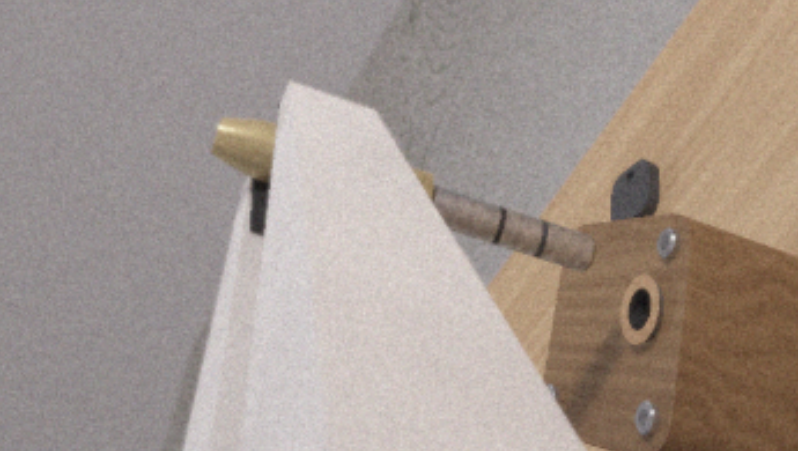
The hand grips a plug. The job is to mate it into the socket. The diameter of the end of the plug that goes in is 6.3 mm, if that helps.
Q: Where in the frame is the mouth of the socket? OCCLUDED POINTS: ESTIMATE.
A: [639, 309]

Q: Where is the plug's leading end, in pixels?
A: [590, 255]

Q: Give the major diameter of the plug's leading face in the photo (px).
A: 27 px

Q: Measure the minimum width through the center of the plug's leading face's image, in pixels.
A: 9 px

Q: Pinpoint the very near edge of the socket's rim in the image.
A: [650, 313]

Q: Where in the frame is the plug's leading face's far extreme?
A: [586, 254]

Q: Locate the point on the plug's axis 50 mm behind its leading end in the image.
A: [313, 166]

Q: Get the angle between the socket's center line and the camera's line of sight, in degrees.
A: 59°

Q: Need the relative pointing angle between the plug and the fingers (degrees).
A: 97°

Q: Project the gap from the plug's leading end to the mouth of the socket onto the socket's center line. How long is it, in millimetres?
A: 10.3 mm

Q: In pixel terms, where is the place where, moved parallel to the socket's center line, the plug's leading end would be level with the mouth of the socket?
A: [643, 273]

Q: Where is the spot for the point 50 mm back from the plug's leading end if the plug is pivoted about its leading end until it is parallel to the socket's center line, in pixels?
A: [320, 163]

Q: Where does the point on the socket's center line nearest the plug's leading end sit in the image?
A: [586, 291]

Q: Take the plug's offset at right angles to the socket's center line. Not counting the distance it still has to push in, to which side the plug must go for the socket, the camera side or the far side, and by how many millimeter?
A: To the camera side, 1.3 mm.

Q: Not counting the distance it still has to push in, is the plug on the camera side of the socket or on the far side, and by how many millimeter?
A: On the far side, 1.3 mm.

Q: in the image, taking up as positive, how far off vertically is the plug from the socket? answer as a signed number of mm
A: +5.8 mm

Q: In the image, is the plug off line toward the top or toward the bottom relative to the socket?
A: Toward the top

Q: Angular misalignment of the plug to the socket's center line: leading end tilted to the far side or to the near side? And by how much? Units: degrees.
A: near side, 8°

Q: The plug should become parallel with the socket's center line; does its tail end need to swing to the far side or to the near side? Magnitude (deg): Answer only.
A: near side, 8°
